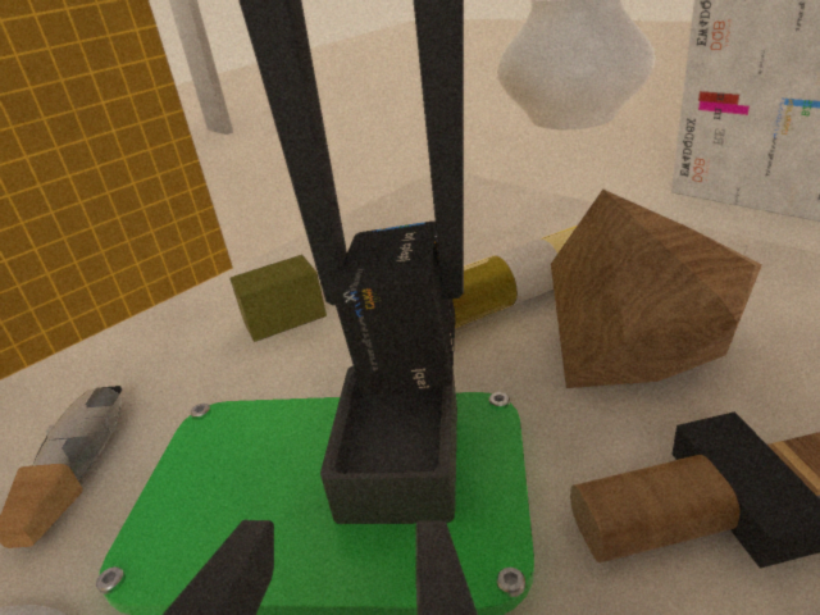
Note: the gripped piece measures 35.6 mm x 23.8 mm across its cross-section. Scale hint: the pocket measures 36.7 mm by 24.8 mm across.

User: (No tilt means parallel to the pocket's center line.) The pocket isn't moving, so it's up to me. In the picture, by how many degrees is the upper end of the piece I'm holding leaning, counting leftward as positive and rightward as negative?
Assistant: 4°
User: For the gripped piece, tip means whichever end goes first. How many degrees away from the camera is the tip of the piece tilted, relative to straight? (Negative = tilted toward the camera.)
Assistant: -4°
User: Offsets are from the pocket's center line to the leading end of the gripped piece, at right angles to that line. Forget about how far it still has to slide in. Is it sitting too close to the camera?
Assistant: No
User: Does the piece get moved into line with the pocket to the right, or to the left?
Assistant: left
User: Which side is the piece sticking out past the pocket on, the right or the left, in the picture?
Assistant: right
